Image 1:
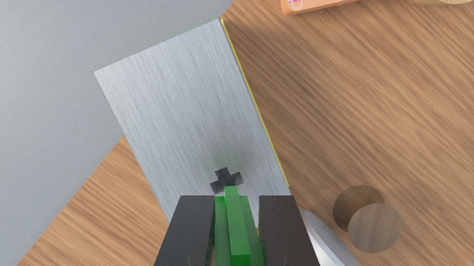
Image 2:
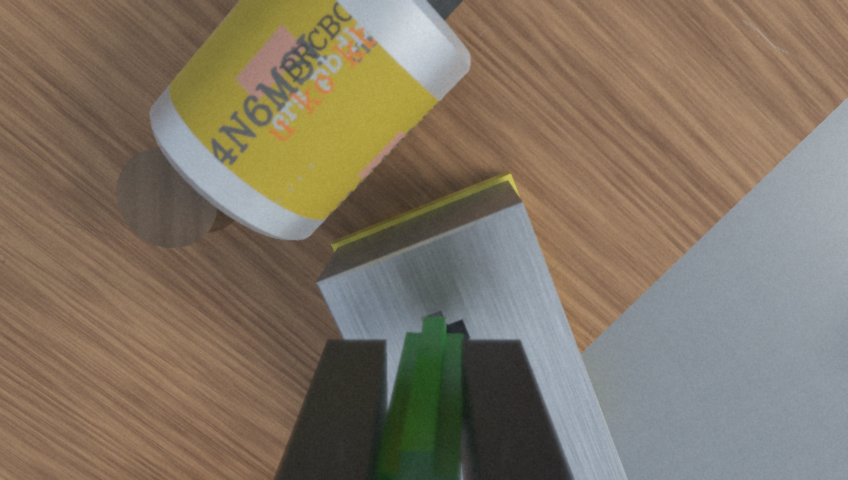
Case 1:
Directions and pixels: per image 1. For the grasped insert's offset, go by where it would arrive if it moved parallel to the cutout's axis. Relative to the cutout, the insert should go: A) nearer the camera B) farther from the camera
A
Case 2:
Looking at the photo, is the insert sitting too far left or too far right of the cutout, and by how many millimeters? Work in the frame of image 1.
Too far right, 1 mm
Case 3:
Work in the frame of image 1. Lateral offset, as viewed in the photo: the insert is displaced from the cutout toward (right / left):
Right
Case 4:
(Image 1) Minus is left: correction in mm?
-1 mm
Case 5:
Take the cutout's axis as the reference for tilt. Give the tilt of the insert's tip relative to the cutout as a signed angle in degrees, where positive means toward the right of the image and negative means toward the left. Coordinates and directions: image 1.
-2.6°
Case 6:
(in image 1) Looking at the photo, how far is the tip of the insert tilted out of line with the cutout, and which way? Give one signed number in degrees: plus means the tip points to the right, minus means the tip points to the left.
-2.6°
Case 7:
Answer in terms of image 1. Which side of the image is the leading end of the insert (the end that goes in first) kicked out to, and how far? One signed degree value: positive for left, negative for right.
2.6°
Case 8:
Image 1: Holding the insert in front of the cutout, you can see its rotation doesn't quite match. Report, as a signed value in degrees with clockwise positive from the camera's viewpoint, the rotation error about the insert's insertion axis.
+22.4 degrees
